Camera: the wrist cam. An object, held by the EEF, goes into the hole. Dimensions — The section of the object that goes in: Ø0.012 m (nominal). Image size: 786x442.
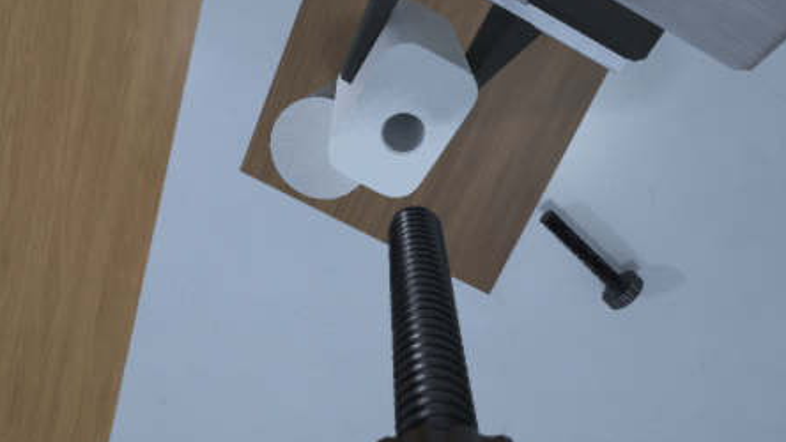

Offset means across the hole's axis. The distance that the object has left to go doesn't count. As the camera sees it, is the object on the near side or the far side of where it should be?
the near side
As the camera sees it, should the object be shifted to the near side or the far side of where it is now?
the far side
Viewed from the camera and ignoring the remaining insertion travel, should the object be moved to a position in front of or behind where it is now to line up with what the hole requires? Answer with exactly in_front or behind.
behind
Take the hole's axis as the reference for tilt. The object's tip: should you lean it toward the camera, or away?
toward
